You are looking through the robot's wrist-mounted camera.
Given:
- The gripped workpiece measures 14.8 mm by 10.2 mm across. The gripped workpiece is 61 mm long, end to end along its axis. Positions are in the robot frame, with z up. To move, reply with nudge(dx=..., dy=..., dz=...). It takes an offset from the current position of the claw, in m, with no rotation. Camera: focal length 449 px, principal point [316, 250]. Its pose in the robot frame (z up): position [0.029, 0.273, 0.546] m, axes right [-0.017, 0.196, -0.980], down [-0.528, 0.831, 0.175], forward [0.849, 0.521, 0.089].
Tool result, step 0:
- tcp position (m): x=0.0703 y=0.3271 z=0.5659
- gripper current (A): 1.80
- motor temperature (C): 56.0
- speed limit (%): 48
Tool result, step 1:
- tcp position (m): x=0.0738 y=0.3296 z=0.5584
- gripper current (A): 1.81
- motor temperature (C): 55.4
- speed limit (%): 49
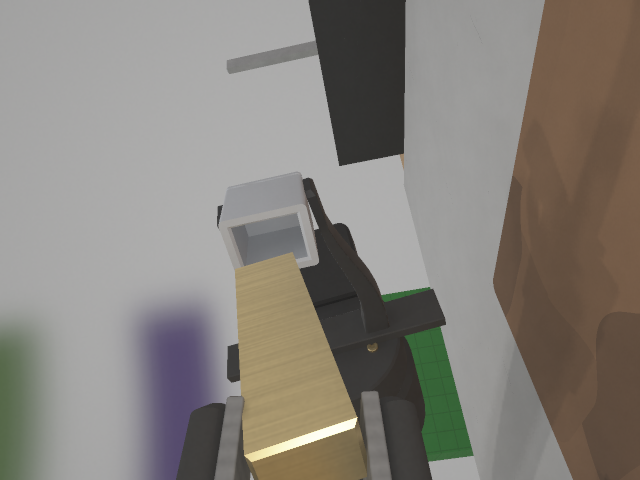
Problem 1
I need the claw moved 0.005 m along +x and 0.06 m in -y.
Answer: nudge(dx=0.0050, dy=-0.0600, dz=0.0000)

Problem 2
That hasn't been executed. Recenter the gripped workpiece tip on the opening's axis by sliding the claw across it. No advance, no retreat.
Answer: nudge(dx=0.0000, dy=0.0028, dz=0.0005)
